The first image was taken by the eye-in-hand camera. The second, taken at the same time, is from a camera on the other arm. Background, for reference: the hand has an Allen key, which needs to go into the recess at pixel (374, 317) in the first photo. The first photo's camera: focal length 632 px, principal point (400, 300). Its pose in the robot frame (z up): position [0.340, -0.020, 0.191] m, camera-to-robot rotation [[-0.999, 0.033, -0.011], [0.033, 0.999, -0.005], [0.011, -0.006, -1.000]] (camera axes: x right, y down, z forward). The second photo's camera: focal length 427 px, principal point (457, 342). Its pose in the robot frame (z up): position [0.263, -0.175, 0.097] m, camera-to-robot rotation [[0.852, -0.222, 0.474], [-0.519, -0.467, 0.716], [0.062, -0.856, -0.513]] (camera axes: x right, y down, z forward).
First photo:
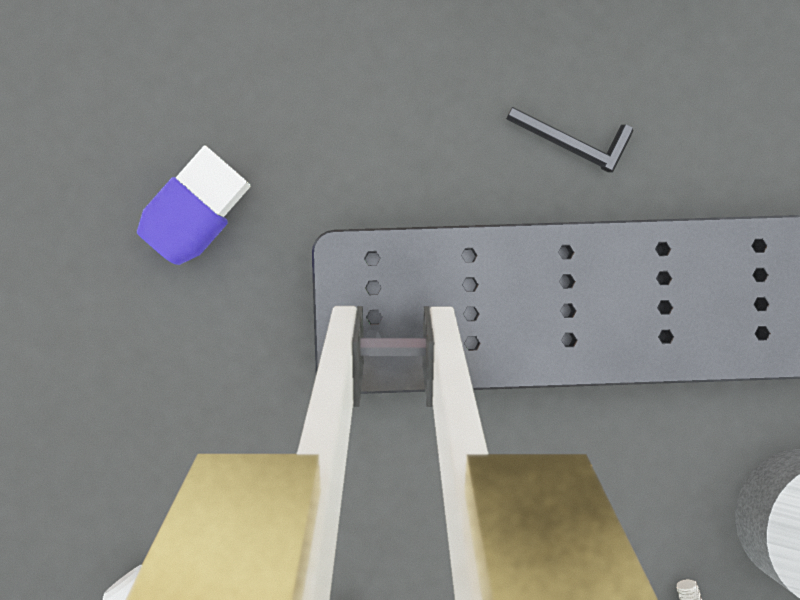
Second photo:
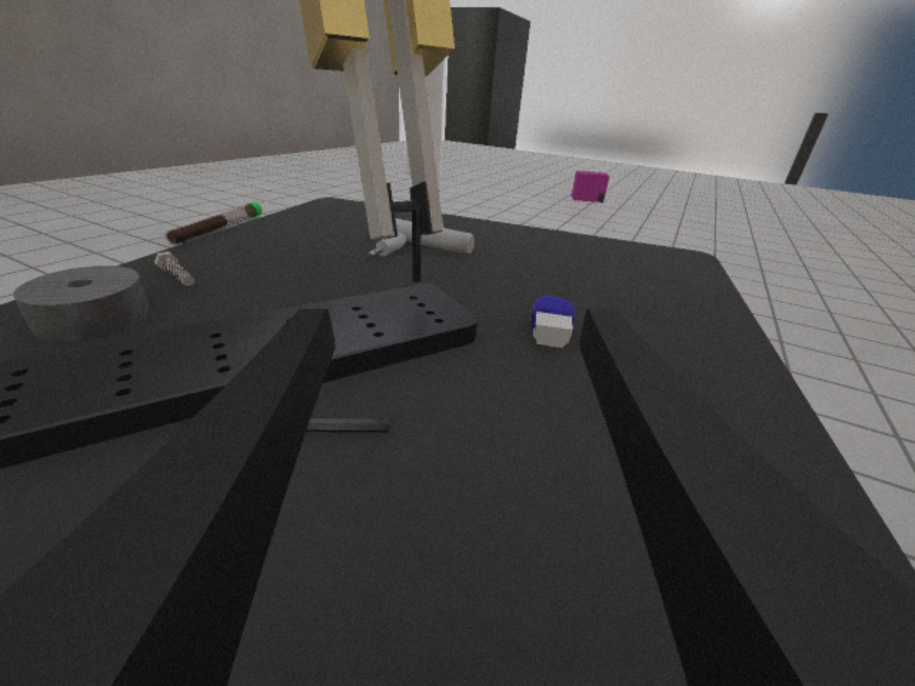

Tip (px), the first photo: (373, 336)

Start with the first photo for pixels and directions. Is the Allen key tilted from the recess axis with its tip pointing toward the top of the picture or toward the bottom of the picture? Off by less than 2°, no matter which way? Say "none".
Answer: none
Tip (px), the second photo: (416, 281)
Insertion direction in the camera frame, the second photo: [-0.06, 0.86, 0.51]
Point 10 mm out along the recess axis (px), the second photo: (421, 284)
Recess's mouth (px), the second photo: (421, 304)
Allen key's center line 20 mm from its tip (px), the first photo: (371, 342)
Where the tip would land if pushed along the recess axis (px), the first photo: (374, 334)

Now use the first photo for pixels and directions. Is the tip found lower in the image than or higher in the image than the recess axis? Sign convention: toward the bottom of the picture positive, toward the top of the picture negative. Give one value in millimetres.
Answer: 5.1

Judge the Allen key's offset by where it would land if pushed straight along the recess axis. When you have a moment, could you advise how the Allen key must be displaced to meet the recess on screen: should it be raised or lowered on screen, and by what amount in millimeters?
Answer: Raised, 5.1 mm
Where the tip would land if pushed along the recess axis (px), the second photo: (416, 300)
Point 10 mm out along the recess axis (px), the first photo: (373, 317)
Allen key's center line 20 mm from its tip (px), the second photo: (416, 238)
